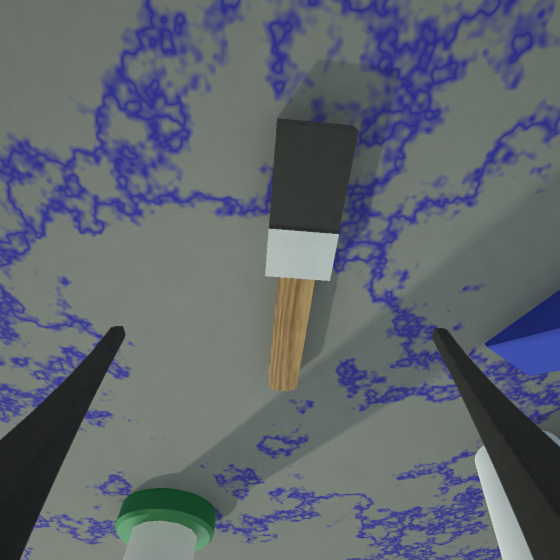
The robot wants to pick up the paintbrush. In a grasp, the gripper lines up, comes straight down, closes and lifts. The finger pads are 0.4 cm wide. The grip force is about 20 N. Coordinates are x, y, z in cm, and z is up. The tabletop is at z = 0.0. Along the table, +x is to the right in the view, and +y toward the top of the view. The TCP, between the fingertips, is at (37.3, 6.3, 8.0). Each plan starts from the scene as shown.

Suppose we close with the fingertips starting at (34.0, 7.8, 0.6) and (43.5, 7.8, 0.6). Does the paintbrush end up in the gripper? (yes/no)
yes

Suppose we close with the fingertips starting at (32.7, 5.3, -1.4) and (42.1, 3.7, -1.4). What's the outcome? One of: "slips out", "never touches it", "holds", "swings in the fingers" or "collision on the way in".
collision on the way in

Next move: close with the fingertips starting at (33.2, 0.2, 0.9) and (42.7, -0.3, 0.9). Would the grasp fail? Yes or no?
No

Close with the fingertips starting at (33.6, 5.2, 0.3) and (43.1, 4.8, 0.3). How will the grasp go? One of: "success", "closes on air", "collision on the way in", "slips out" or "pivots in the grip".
success

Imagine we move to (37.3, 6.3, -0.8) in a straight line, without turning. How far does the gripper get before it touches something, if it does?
About 8.1 cm

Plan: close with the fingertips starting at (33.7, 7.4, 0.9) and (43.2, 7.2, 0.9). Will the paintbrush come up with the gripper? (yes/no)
yes

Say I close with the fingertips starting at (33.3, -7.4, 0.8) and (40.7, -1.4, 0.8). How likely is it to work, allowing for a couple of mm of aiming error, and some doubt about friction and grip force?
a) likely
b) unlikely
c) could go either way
b

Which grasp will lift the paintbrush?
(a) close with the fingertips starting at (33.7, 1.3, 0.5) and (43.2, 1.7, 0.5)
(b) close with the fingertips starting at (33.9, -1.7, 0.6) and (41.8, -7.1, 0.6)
(a)

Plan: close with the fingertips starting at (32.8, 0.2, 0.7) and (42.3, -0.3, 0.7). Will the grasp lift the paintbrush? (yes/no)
yes
